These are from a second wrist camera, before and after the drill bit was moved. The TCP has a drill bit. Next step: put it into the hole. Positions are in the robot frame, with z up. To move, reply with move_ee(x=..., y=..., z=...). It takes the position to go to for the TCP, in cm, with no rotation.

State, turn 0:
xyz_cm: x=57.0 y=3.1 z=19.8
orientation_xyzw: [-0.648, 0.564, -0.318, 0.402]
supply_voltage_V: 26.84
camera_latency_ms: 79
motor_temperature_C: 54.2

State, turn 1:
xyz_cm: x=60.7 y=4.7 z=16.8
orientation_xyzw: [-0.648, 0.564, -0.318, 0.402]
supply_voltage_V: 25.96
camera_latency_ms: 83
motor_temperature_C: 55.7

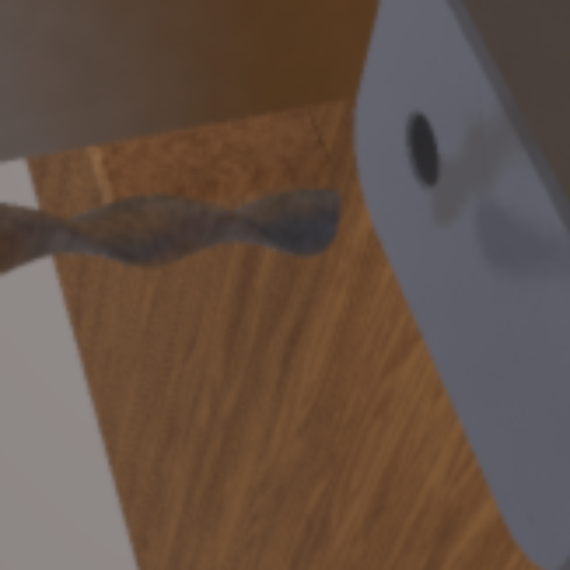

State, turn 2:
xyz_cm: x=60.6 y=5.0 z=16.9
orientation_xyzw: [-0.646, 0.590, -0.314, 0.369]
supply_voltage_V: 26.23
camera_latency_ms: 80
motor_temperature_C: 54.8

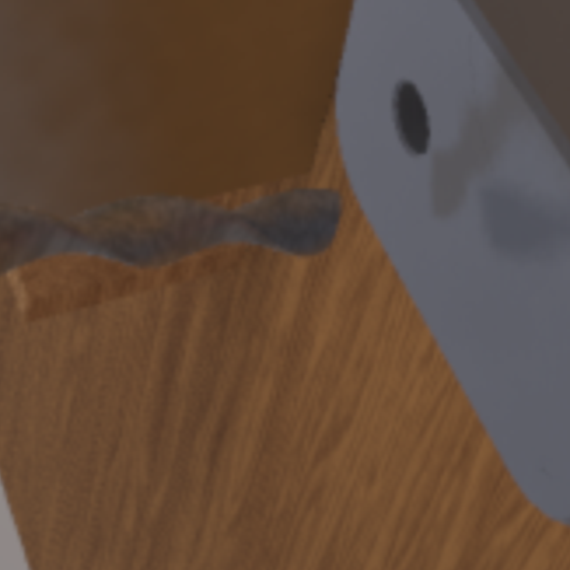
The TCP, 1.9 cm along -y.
move_ee(x=60.6, y=3.1, z=16.9)
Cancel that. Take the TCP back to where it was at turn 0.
move_ee(x=57.0, y=3.1, z=19.8)
